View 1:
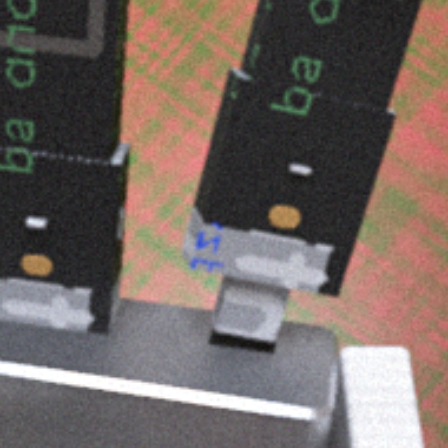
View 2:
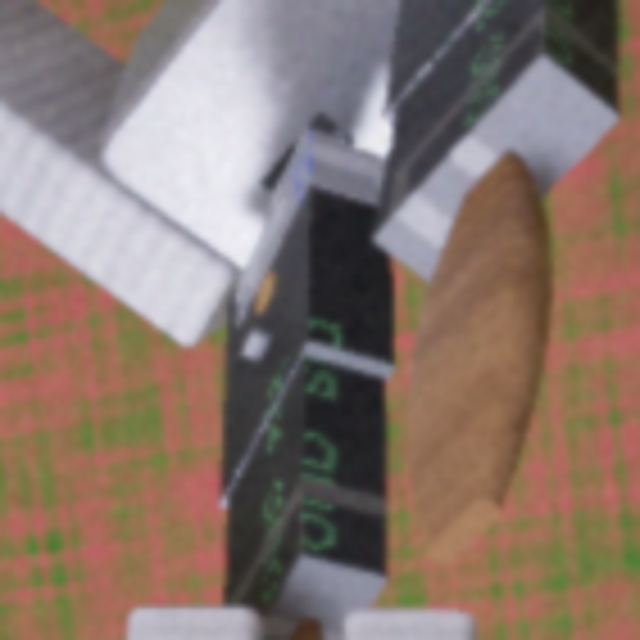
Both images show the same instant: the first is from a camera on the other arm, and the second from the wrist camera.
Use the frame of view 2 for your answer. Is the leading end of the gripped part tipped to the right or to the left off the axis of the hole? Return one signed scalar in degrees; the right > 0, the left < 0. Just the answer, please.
-7
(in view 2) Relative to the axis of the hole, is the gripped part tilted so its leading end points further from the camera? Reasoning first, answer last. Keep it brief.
Leading end at (307, 167)
30 mm back along its center line: (303, 499)
If it were straight, that would be at (258, 406)
The difference has a component of 90.5 px further from the camera
At about 13.95 px/mm, that's 90.5 / 13.95 = 6.5 mm
Its rear end leans asin(6.5 / 30) = 13° that way, so its leading end points nearer to the camera
=> No
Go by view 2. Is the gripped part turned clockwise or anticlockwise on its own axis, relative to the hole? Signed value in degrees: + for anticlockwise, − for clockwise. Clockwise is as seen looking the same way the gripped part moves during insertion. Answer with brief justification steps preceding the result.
Across its leading end, its midline runs from (288, 161) to (327, 173)
Matched to the hole, that would run from (291, 157) to (324, 177)
So it's rolled about 16° anticlockwise
=> 16
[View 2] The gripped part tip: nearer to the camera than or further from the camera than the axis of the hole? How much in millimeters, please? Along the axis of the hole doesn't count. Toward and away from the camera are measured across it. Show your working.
View 2: leading end at (307, 167), hole at (307, 161)
View 1: leading end at (242, 331), hole at (242, 341)
Let g be the gap along the axis, d the offset away from view 2's camera, and s the offset to the right in view 2
s ≈ 0.1 mm
In view 2 it looks 0.4 mm out along the axis: 0.46 g + 0.89 d = 0.4
In view 1 it looks 1.0 mm out along the axis: 0.87 g + 0.21 d + 0.45 s = 1.0
Solving: g = 1.1 mm, d = -0.1 mm
=> 0.1 mm nearer
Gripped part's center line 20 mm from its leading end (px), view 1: (297, 142)
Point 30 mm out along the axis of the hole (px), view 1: (281, 55)
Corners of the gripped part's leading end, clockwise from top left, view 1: (210, 321), (268, 332), (274, 342), (215, 331)
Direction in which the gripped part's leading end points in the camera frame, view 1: [-0.23, 0.88, 0.41]
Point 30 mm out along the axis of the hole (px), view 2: (258, 397)
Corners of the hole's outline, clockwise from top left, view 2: (320, 111), (357, 140), (296, 210), (258, 182)
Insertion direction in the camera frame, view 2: [0.10, -0.68, 0.73]
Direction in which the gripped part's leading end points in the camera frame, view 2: [0.01, -0.83, 0.55]
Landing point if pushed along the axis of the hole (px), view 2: (309, 159)
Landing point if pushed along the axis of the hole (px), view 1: (241, 341)
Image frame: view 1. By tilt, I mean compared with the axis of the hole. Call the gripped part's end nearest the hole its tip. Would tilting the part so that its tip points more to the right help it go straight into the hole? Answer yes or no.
yes
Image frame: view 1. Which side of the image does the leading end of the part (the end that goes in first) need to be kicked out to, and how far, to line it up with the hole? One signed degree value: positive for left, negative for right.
-8°
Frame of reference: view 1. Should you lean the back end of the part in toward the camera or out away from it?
toward
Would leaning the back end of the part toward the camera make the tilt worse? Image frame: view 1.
No
